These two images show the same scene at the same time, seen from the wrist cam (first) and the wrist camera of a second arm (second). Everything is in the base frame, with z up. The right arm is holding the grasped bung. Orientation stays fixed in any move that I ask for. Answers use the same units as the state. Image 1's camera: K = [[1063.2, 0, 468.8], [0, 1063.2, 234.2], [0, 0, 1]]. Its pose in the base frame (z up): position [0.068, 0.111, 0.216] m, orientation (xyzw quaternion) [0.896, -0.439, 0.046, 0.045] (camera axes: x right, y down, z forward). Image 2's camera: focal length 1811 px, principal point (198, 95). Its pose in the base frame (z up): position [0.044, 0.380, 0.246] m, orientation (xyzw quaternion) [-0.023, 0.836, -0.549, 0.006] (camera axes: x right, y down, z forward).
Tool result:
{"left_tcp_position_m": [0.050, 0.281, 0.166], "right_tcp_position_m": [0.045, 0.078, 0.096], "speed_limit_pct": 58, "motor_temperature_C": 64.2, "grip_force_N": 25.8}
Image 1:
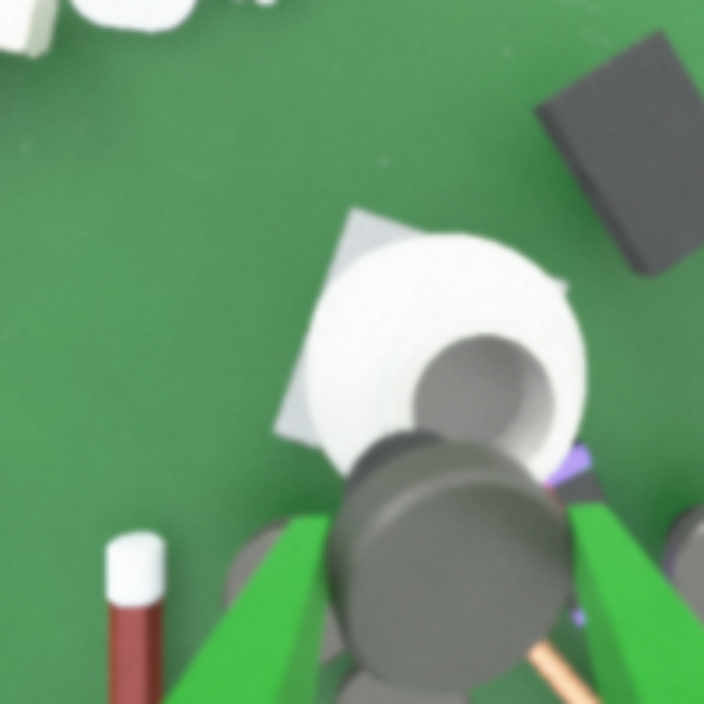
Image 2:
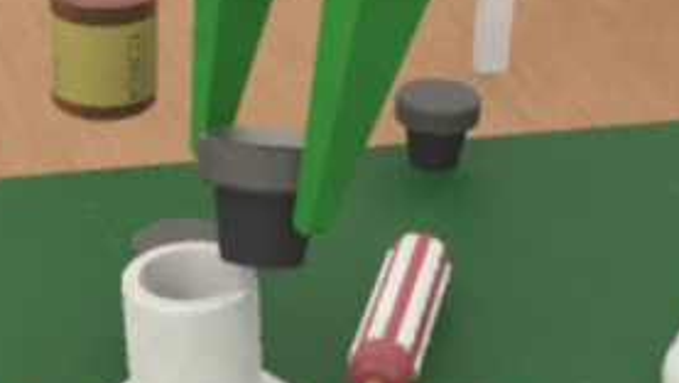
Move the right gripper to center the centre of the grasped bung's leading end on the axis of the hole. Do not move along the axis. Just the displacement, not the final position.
[0.014, -0.003, -0.001]
